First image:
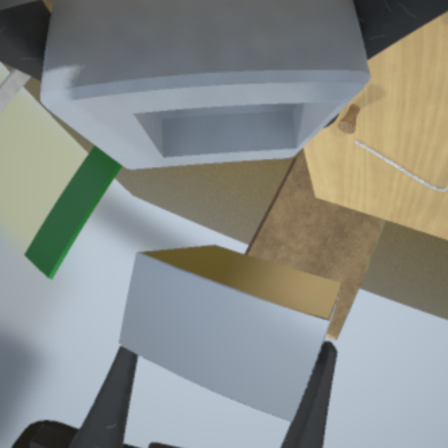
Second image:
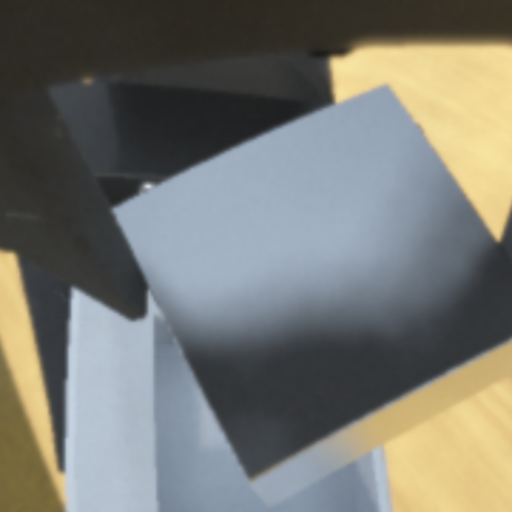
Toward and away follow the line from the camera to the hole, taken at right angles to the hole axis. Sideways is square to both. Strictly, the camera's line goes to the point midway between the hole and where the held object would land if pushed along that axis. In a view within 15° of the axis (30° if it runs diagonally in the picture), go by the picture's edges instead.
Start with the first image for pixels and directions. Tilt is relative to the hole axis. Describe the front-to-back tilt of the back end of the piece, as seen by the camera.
Leaning away from the camera

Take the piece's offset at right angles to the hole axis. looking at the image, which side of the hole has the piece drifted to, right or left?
right

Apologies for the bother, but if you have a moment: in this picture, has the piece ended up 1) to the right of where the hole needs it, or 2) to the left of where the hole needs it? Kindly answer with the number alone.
1

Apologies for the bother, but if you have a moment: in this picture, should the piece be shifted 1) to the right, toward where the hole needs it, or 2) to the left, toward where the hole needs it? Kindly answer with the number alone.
2

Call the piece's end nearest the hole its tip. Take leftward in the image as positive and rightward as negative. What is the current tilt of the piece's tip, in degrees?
-19°

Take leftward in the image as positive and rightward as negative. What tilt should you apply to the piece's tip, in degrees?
19°
